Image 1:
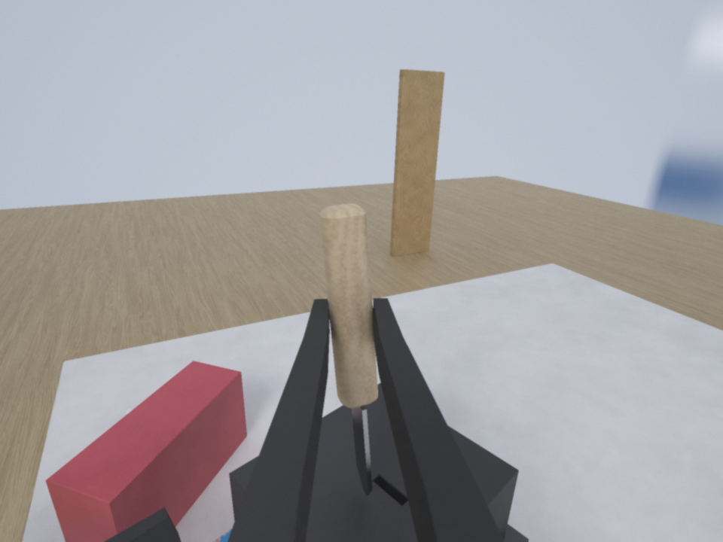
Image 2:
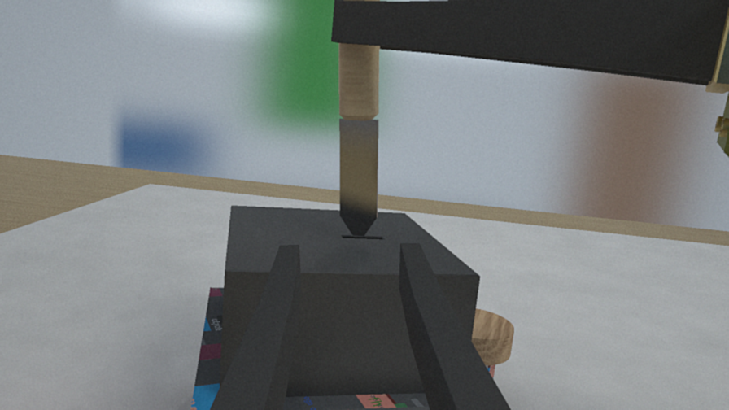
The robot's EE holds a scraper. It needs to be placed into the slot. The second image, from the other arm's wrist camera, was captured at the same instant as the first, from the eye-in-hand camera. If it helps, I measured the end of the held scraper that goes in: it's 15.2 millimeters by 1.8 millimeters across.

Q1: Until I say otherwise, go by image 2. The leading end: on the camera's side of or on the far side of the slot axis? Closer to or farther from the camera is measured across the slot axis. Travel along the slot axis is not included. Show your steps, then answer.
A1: Image 2: leading end at [358, 235], slot at [362, 237]
Image 1: leading end at [365, 491], slot at [390, 489]
Let g be the gap along the axis, d the offset away from image 2's camera, and s the offset to the right in image 2
s ≈ -1.9 mm
In image 2 it looks 0.6 mm out along the axis: 0.97 g + 0.25 d = 0.6
In image 1 it looks -10.4 mm across the axis (right is positive): 0.79 d + 0.62 s = -10.4
Solving: g = 3.6 mm, d = -11.7 mm
So: Camera's side

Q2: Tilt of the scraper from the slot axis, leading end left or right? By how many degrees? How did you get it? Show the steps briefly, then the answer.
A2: Leading end at [358, 235]
50 mm back along its center line: [359, 111]
If it were straight, that would be at [369, 111]
The difference has a component of 10.6 px left
At about 2.59 px/mm, that's 10.6 / 2.59 = 4.1 mm
Its upper end leans asin(4.1 / 50) = 5° that way, so its leading end points right
So: Right, 5°

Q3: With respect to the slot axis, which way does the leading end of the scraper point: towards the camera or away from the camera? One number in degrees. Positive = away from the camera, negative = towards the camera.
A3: 3

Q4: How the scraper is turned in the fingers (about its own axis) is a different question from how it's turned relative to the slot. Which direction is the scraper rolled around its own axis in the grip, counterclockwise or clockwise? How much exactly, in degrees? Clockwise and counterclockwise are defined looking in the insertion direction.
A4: Counterclockwise, 17°

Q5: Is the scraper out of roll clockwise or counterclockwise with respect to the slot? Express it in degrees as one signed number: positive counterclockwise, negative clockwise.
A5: -25

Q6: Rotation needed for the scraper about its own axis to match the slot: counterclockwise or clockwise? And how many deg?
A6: Counterclockwise, 25°
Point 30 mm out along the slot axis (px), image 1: [393, 435]
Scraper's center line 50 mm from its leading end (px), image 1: [357, 392]
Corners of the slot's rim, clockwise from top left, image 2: [341, 235], [381, 236], [384, 239], [343, 237]
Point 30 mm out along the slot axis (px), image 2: [369, 167]
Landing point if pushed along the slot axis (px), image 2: [357, 244]
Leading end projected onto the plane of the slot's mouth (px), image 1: [365, 497]

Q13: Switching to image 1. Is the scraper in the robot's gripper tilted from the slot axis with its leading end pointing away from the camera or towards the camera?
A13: Towards

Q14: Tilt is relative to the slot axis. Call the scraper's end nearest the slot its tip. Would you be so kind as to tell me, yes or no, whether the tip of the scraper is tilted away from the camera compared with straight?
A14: No

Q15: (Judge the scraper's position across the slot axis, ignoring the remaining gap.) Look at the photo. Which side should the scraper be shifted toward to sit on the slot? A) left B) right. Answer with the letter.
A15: B

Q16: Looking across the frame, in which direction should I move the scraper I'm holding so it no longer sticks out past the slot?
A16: To the right.

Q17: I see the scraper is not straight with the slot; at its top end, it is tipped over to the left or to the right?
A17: It is tipped to the left.

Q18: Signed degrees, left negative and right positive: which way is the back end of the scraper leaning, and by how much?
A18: -5°
